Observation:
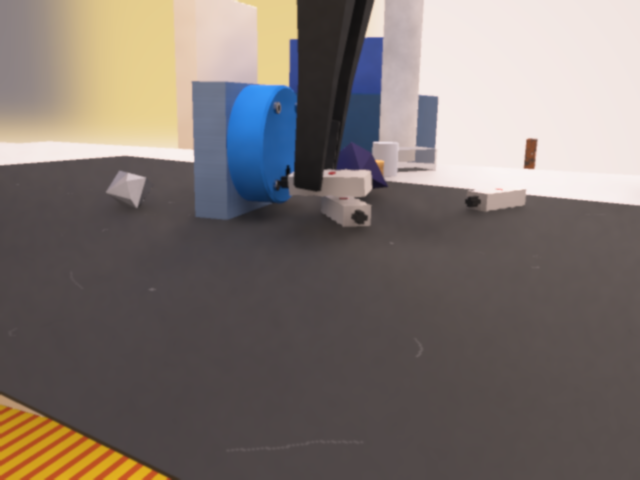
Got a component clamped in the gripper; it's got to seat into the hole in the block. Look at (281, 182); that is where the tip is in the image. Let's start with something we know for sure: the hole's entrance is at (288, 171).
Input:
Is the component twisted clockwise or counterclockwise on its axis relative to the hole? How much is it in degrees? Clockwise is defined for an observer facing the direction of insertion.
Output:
Hard to tell from this view: somewhere between 12 degrees clockwise and 29 degrees counterclockwise. A closer look or another angle would help.
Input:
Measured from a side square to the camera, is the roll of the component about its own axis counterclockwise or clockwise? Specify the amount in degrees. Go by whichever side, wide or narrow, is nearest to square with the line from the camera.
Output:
Can't tell exactly from this view: probably between 7 degrees counterclockwise and 48 degrees counterclockwise. I'd look again from closer, or from another side.
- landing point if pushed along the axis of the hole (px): (281, 181)
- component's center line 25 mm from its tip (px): (321, 182)
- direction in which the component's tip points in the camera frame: [-0.94, -0.05, 0.34]
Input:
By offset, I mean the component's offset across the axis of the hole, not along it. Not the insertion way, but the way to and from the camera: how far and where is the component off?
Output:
9.8 mm too close to the camera
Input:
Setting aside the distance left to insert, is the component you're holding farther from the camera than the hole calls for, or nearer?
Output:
Nearer
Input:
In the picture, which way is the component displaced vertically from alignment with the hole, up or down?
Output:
Down
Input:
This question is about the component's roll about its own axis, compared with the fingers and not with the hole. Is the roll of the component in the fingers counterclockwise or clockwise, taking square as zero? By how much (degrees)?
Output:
Hard to tell from this view: probably between 19 degrees clockwise and 21 degrees counterclockwise. I'd look again from closer, or from another side.
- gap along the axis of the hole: 0.3 mm
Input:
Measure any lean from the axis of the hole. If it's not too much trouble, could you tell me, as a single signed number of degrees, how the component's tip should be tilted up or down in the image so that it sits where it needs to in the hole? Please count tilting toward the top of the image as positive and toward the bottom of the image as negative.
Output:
+3°
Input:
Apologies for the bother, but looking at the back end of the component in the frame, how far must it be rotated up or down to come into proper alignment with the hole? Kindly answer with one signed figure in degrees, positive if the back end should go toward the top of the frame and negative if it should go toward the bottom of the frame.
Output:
-3°
